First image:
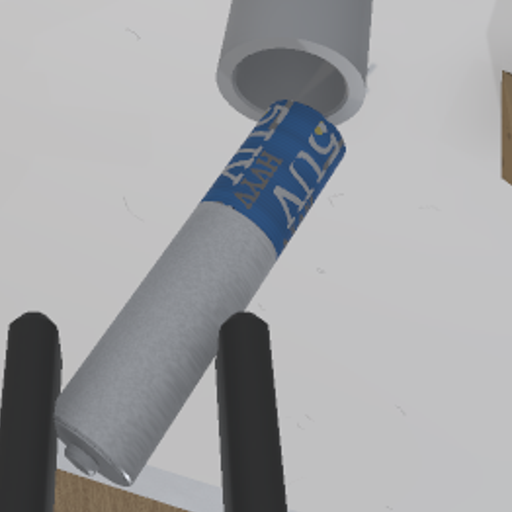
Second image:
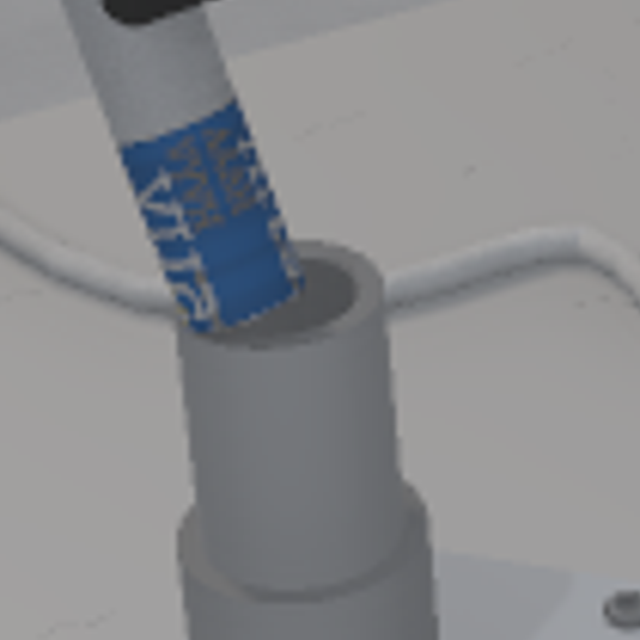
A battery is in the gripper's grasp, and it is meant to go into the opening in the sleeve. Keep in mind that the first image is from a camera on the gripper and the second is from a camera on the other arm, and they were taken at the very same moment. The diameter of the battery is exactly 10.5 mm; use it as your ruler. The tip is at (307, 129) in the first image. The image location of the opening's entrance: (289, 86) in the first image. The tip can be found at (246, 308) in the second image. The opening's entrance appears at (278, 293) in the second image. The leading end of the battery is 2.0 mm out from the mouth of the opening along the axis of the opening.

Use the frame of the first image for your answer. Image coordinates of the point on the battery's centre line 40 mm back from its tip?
(110, 417)
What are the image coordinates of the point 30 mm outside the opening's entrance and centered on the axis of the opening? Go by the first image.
(253, 327)
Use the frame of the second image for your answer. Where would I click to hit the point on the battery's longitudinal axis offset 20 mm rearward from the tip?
(159, 77)
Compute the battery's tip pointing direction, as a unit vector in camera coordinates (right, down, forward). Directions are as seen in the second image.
[0.35, 0.93, 0.09]
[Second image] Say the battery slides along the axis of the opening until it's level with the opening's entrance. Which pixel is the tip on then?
(249, 329)
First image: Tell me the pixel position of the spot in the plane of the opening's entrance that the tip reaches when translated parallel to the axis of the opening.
(309, 116)
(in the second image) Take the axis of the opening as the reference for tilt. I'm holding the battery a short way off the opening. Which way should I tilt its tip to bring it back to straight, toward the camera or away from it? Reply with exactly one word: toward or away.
away
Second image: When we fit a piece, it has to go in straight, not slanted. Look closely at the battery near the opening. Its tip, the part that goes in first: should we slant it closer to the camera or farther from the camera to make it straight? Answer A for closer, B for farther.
B
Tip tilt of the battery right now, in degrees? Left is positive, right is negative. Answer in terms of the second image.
-14.5°
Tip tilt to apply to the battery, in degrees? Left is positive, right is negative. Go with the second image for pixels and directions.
+14.5°
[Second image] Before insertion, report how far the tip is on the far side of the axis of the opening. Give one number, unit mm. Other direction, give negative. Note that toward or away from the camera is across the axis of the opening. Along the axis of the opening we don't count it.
-5.3
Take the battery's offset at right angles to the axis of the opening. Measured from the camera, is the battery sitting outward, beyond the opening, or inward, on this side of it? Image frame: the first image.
Outward
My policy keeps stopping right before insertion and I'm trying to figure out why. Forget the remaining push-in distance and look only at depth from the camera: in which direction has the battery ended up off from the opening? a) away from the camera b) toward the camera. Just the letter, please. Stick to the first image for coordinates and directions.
a
